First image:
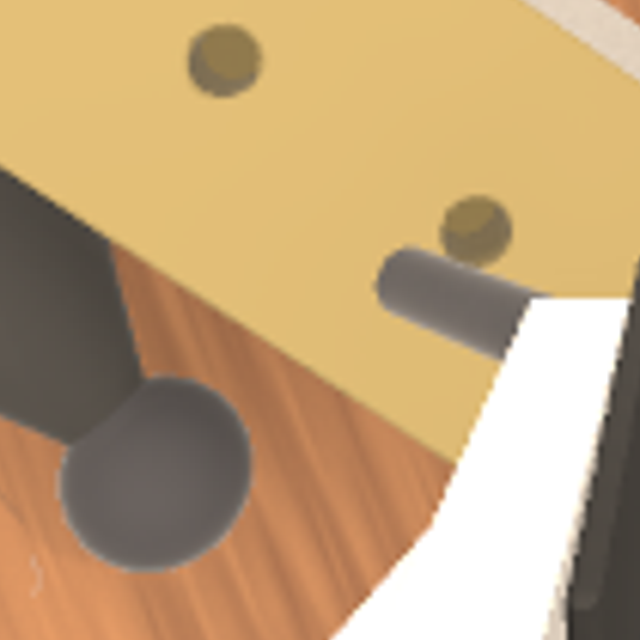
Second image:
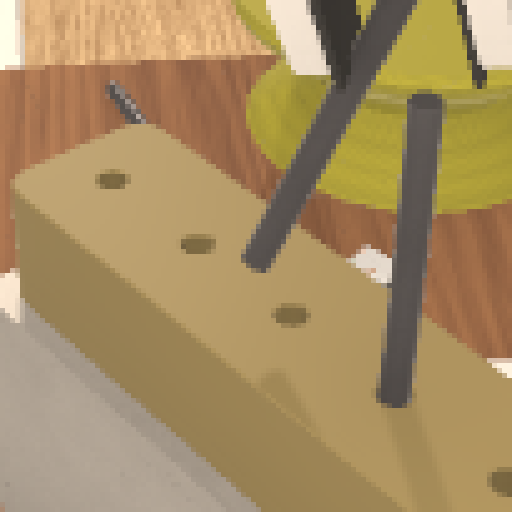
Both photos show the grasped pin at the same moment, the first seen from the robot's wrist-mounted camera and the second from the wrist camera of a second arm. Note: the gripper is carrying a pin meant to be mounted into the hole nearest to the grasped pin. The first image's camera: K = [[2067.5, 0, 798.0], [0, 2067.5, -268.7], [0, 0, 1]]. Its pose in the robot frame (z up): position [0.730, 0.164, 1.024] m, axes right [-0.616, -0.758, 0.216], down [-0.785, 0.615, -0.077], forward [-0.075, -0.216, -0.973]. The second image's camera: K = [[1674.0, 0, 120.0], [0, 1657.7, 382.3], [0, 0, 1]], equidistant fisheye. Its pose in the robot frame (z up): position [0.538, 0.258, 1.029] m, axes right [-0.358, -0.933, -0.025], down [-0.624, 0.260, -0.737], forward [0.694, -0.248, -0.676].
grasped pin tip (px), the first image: (407, 281)
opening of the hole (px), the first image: (477, 233)
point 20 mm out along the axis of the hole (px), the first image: (497, 284)
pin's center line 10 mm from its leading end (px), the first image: (468, 306)
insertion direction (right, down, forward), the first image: [-0.22, 0.08, 0.97]
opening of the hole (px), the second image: (291, 314)
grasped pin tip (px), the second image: (256, 261)
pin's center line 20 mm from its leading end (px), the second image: (309, 162)
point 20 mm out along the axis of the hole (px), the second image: (297, 205)
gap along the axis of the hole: 10 mm
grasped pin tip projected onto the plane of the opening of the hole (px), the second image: (254, 313)
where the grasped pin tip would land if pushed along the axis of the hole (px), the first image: (403, 256)

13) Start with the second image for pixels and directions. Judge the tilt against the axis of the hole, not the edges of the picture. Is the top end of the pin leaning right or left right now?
Right

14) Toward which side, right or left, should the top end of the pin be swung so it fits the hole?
left

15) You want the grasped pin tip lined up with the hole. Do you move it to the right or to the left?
right

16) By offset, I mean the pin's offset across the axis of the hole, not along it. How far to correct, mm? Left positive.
-5 mm

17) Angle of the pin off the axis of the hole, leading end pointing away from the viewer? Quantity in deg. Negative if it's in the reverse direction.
+4.5

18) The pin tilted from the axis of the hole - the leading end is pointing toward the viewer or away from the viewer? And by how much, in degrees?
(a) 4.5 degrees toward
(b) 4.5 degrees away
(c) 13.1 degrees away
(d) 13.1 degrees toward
b
